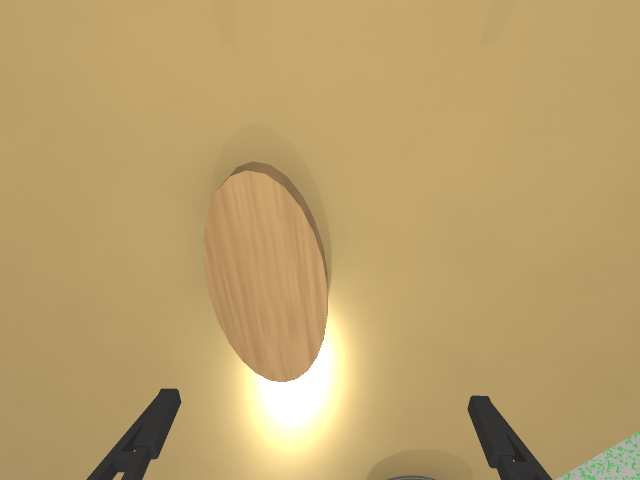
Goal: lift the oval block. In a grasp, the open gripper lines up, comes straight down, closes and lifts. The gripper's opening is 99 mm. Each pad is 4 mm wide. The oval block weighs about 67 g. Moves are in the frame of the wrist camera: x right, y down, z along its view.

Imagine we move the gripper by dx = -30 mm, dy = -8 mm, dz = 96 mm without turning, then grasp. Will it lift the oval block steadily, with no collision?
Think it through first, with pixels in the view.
Open fingertips: (190, 316) and (354, 319)
Their height above the table: 7 mm
Way in: clear.
The fingers overlap it by 9 mm from their tips.
Width at the pads: 61 mm
Once gripped, the pads press on it about 10° from head-on.
Weight: about 67 g
Center of mass: (269, 284), 25 mm horizontally from the middle of where it's gripped
The pads can hold that.
Answer: Yes

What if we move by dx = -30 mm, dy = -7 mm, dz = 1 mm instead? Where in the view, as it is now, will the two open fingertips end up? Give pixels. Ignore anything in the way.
(96, 372) and (380, 379)

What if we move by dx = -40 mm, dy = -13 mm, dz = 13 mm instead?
(89, 346) and (349, 351)

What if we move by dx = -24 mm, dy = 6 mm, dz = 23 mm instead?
(141, 386) and (385, 392)

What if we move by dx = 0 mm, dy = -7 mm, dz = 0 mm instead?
(180, 375) and (468, 381)

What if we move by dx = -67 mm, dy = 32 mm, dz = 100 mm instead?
(132, 380) and (293, 384)

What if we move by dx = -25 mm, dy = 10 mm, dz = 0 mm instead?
(107, 423) and (394, 430)

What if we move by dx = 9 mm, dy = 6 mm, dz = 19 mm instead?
(221, 391) and (472, 397)
